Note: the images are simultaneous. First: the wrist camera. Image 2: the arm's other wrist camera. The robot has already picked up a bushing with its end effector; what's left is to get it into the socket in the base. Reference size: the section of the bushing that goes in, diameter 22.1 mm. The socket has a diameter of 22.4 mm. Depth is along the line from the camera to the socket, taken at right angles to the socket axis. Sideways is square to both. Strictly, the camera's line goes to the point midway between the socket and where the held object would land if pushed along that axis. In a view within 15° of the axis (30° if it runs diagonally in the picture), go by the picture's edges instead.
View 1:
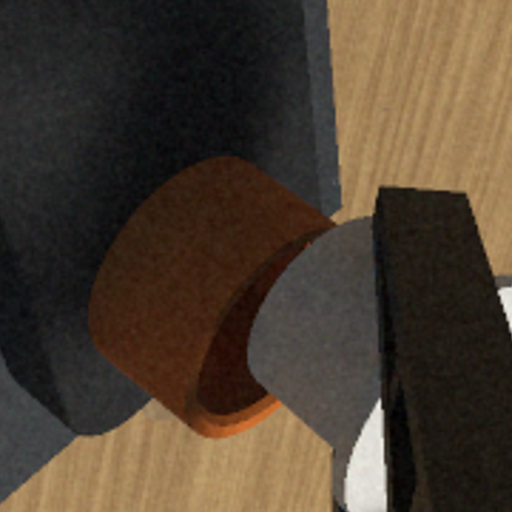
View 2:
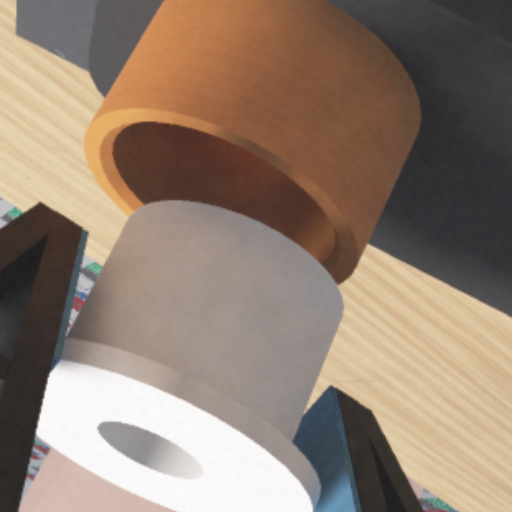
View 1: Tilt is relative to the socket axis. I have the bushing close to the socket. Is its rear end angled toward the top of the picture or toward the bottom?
Bottom
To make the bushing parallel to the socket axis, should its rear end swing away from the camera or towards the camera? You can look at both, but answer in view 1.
Away
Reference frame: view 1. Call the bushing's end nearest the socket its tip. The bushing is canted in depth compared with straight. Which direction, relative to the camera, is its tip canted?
Away from the camera
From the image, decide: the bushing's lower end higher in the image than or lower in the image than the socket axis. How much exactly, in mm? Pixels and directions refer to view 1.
Higher, 5.9 mm
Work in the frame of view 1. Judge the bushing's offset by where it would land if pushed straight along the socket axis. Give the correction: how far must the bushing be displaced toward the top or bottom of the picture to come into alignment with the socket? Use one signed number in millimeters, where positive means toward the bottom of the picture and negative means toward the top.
+5.9 mm
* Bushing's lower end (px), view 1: (324,303)
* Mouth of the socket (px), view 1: (276,334)
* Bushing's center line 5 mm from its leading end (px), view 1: (356,329)
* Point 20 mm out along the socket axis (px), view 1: (414,439)
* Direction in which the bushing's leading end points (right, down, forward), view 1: [-0.67, -0.52, 0.53]
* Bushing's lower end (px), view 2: (231,273)
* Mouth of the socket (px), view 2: (217,207)
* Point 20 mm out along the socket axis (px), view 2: (118,394)
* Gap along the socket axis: 3.3 mm
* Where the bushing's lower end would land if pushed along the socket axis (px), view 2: (246,245)
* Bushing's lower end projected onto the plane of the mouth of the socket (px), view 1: (302,287)
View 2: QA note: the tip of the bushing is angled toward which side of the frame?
Left
